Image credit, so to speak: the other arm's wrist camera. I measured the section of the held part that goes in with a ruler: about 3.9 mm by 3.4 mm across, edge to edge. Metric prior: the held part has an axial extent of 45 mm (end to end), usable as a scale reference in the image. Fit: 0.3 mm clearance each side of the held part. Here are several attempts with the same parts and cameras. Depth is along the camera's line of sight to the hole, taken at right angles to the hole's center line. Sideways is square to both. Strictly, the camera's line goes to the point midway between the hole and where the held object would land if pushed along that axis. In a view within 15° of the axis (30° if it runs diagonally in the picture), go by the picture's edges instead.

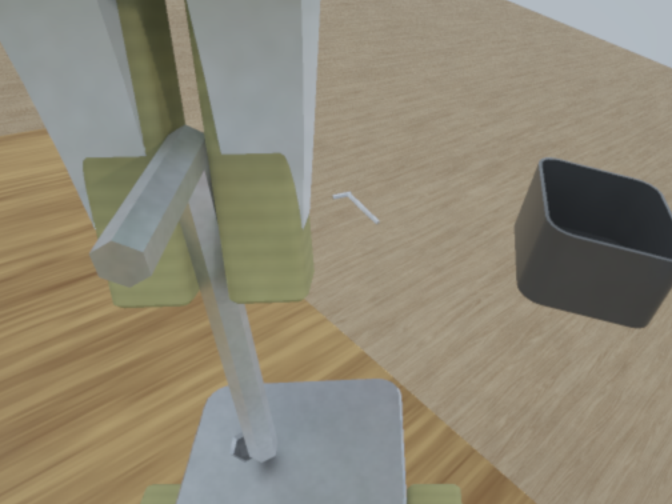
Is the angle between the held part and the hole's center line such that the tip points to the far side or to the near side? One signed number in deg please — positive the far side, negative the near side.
0
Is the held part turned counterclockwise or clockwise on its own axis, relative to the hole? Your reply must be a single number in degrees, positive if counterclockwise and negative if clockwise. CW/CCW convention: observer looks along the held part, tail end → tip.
0
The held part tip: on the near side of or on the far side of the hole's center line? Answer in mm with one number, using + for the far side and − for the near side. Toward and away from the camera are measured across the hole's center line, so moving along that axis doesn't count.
-3

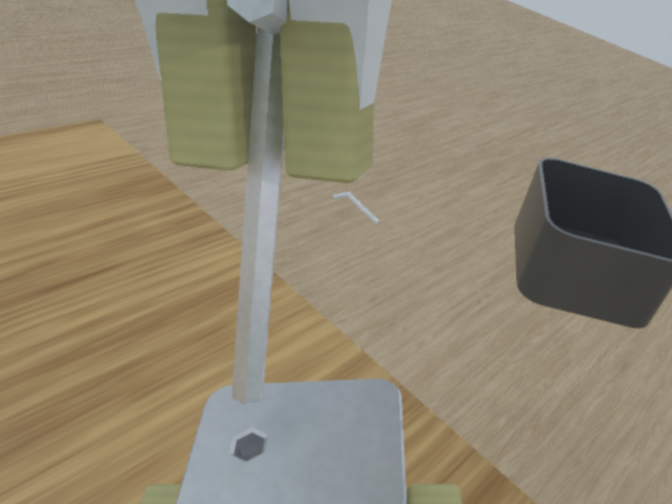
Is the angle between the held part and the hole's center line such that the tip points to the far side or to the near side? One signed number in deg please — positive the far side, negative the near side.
-15
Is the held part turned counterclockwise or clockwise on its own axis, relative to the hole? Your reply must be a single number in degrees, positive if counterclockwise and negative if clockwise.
1
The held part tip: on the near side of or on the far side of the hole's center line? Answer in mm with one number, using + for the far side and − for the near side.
-2

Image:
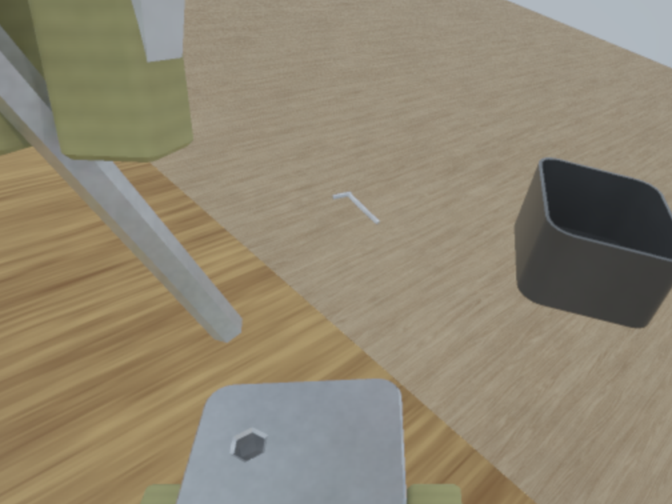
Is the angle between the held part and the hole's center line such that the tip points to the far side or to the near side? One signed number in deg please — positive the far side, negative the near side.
6
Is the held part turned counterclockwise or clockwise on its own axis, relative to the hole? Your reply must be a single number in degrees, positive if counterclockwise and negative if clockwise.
3
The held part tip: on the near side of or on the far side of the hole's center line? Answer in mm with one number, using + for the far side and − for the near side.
2

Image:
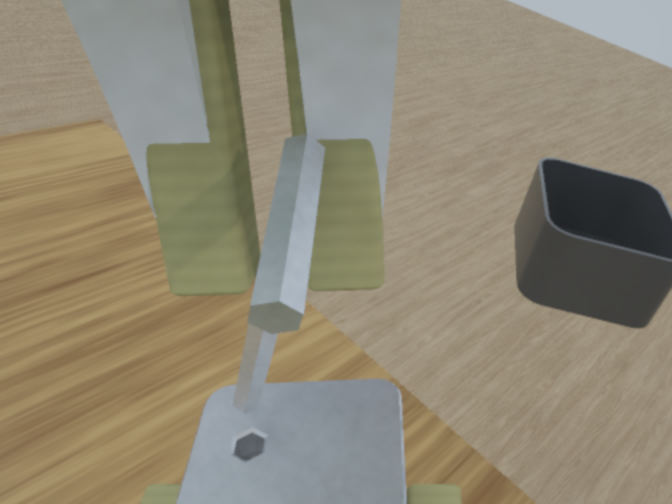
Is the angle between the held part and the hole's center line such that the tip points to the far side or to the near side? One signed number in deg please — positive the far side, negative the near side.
18
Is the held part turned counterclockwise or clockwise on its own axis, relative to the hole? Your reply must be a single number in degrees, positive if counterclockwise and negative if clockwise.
0
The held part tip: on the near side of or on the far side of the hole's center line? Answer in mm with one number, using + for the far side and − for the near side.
4

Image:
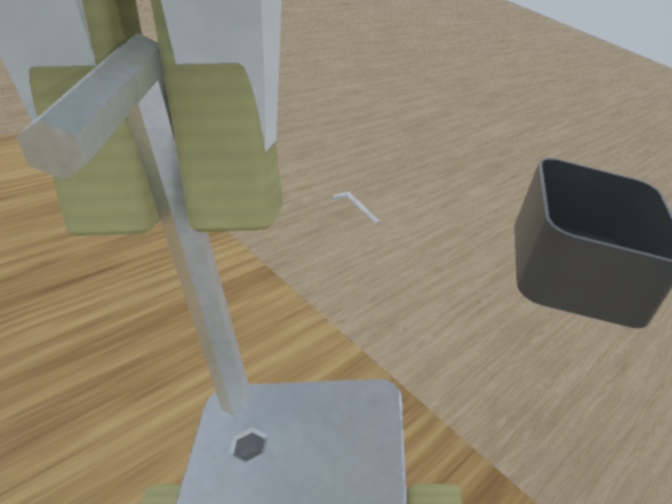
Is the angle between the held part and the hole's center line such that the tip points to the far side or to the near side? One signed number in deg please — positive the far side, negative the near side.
0
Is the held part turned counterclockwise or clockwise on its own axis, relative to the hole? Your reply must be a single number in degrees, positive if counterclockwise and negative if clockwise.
0
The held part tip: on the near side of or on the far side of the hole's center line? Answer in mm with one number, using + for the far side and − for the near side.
0

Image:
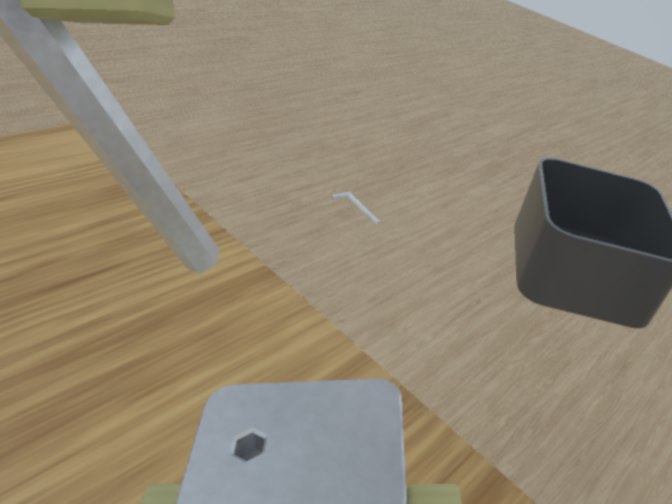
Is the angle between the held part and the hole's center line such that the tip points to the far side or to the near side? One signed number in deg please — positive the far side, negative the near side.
10
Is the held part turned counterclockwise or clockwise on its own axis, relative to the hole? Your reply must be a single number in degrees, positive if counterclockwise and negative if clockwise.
-2
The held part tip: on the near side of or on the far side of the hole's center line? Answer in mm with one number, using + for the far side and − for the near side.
2

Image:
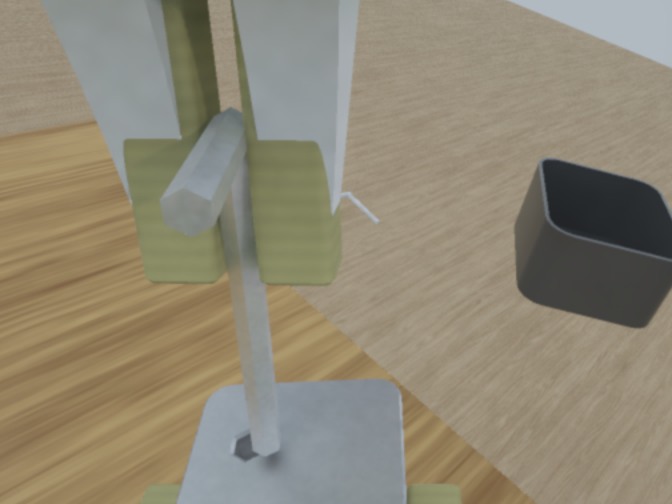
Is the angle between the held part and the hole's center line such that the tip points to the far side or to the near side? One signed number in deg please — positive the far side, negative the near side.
-3
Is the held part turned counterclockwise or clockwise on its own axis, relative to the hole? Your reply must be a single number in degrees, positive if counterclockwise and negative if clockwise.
1
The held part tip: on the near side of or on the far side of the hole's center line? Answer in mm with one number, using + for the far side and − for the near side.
-2
